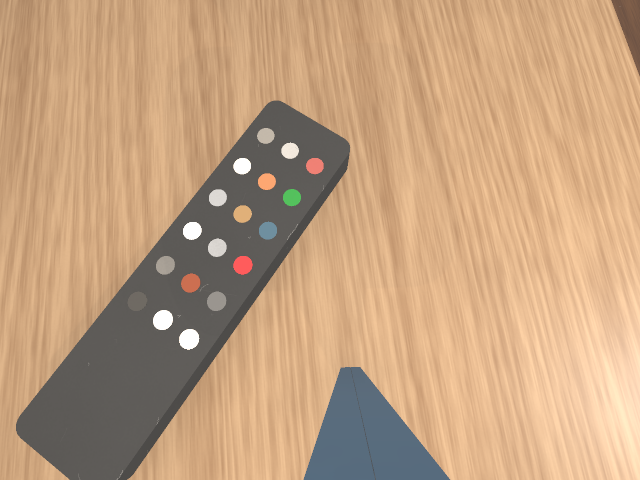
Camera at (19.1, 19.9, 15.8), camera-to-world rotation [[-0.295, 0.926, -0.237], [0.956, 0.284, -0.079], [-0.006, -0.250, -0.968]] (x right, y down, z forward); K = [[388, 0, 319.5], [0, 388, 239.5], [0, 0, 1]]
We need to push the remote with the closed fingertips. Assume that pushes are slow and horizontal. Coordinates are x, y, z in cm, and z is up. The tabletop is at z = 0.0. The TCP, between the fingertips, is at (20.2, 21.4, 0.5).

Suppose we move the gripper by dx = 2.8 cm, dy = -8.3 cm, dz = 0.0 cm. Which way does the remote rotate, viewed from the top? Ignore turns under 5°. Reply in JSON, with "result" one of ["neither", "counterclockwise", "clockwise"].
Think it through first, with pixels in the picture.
The push goes from (350, 380) to (114, 387).
In the picture, it goes mostly left.
The center of mass is at (204, 277).
The push's line passes below the center of mass.
Pushing left, below the center of mass, turns it clockwise.
Answer: {"result": "clockwise"}
